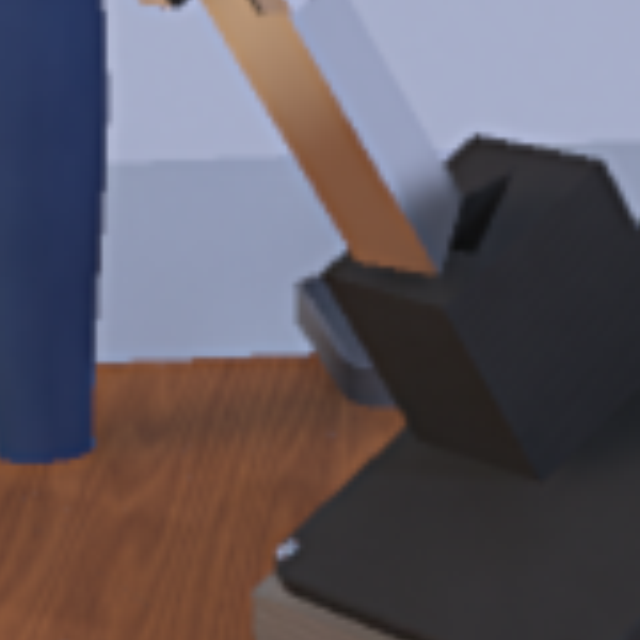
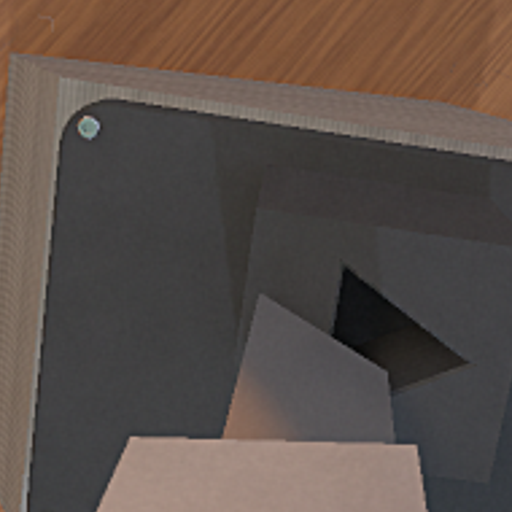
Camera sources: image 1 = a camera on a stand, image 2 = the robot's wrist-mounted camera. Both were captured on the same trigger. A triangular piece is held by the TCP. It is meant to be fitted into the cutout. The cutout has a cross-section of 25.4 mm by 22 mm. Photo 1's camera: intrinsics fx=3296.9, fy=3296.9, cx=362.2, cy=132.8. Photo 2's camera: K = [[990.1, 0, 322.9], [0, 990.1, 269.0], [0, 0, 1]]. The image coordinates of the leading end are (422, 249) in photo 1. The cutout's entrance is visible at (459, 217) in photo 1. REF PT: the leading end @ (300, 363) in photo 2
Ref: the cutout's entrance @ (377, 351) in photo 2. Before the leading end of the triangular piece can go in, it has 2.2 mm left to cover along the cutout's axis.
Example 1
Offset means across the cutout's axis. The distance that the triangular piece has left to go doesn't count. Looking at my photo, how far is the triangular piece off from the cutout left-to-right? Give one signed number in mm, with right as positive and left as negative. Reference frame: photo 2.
-12 mm
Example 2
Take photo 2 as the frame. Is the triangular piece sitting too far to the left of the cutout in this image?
Yes
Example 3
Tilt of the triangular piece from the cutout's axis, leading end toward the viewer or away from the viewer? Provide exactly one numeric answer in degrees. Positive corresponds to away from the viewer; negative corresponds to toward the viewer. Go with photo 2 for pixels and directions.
-2
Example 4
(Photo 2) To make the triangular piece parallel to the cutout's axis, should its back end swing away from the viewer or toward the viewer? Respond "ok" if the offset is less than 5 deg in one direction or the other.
ok
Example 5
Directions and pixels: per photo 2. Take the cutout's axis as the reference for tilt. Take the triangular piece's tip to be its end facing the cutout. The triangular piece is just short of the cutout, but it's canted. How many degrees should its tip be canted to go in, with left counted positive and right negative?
+2°
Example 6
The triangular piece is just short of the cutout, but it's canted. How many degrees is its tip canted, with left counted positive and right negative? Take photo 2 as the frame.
-2°
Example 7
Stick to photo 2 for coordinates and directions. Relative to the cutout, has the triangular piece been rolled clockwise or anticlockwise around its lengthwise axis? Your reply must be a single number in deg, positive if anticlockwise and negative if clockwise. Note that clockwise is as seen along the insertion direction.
6
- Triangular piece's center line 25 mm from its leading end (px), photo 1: (361, 145)
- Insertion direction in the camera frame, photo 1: [0.44, 0.79, 0.43]
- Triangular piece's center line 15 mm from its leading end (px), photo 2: (296, 405)
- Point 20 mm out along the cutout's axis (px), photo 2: (387, 401)
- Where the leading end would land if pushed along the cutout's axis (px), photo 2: (300, 359)
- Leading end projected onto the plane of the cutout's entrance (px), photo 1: (427, 258)
